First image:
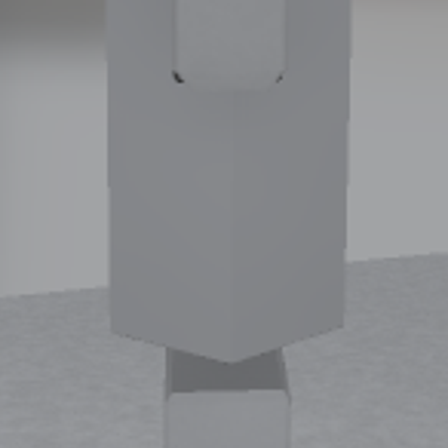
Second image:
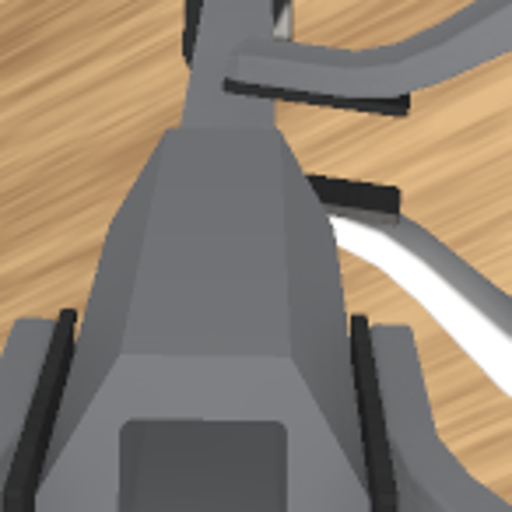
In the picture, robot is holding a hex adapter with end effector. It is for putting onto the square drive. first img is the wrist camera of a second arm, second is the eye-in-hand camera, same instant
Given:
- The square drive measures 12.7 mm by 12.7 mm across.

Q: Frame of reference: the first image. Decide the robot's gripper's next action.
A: It's lined up and straight, so guide it straight on.
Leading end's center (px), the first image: (225, 300)
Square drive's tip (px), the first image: (225, 362)
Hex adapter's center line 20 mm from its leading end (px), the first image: (226, 114)
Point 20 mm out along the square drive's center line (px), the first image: (226, 179)
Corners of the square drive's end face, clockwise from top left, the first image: (172, 337), (273, 335), (283, 389), (172, 392)
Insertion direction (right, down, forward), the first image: [-0.01, 0.99, 0.15]
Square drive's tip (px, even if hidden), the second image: (224, 199)
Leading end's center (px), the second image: (221, 225)
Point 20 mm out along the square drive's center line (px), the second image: (219, 279)
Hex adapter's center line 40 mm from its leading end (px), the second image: (207, 440)
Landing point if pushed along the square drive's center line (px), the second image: (223, 200)
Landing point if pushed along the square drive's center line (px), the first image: (224, 361)
